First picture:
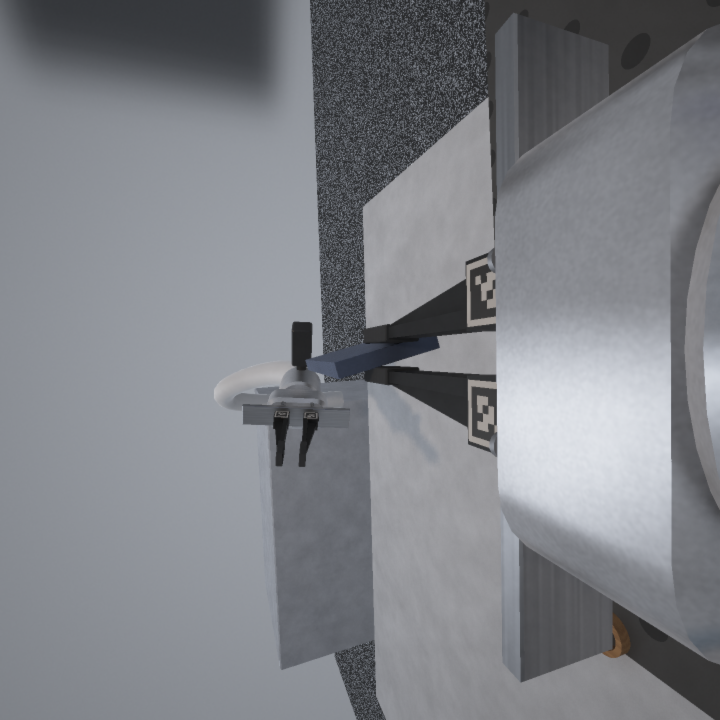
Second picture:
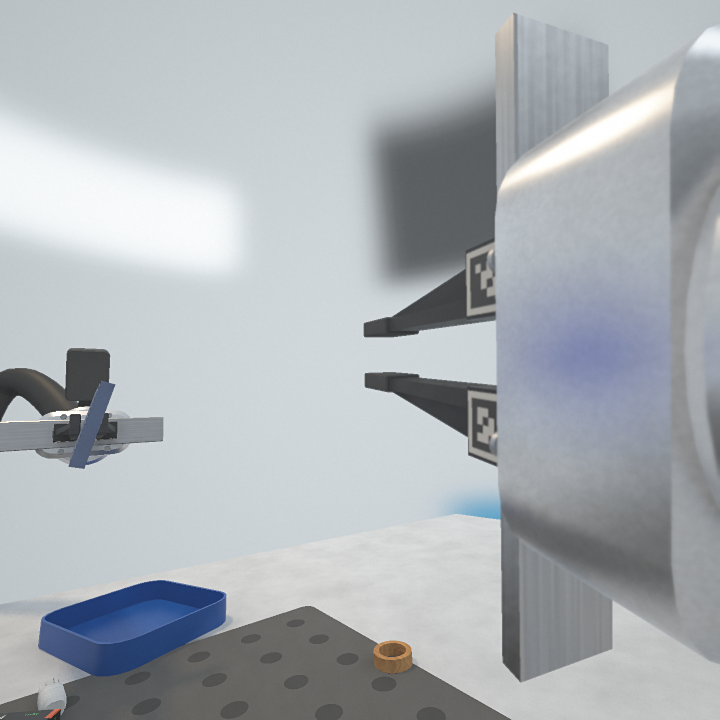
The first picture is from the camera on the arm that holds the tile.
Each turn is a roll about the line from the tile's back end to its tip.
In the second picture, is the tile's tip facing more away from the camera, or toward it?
Toward
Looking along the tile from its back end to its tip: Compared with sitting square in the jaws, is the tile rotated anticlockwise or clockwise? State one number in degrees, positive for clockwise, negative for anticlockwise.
-15
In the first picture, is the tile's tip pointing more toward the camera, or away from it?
Away
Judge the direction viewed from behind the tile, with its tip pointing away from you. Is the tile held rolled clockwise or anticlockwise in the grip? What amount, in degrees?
15 deg anticlockwise
